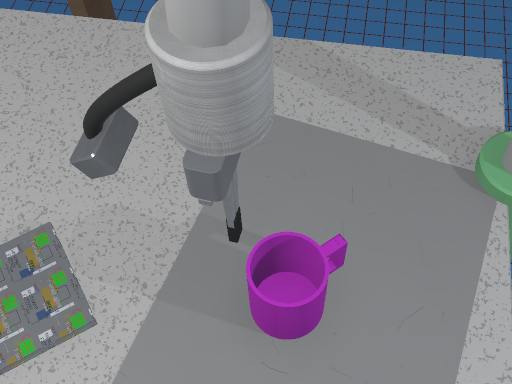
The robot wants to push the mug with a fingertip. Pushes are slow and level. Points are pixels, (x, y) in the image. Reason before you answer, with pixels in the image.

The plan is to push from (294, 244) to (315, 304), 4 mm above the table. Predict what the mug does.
Center of mass: (292, 285)
Looking along the push, its line passes 20 mm left of the center of mass.
Pushing on the left turns it clockwise.
Answer: It slides, and turns clockwise by about 40° (seen from above).
